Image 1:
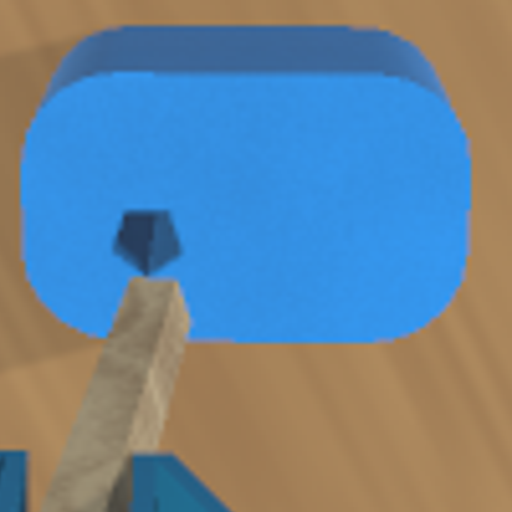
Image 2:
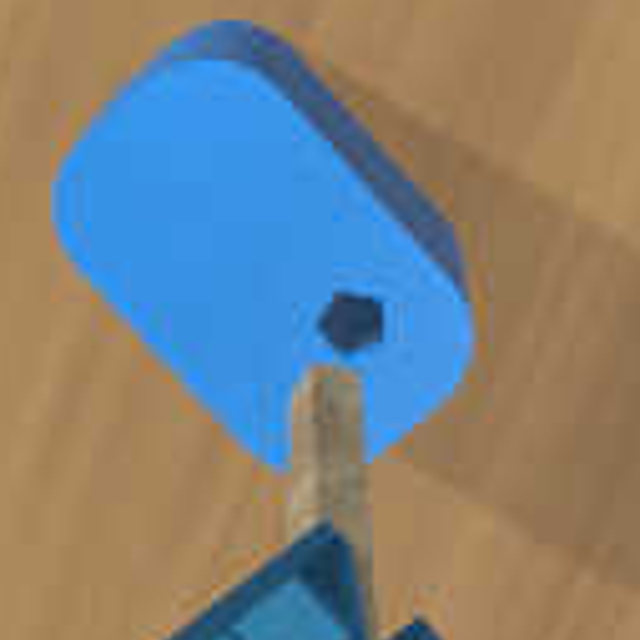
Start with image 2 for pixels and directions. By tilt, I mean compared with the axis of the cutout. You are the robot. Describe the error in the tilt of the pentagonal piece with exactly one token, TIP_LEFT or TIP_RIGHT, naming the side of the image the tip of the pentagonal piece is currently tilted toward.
TIP_LEFT

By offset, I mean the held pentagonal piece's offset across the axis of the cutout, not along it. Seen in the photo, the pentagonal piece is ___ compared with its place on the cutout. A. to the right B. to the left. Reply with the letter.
B

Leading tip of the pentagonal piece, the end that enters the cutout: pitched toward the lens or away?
Toward the lens
